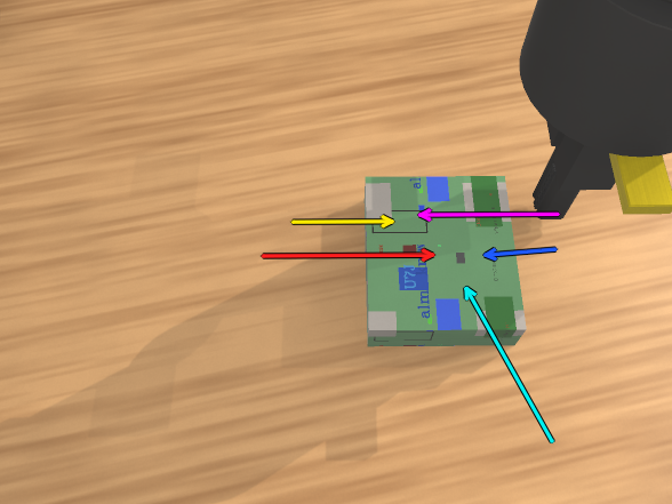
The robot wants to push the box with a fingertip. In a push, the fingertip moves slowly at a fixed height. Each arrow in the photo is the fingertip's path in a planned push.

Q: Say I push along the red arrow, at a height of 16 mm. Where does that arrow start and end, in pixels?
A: From (263, 255) to (432, 254)

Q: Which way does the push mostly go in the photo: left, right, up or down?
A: right

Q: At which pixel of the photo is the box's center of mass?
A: (438, 258)

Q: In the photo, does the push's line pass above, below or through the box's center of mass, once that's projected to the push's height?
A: Through it

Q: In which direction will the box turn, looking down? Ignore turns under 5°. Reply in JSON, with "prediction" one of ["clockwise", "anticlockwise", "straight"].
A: {"prediction": "straight"}
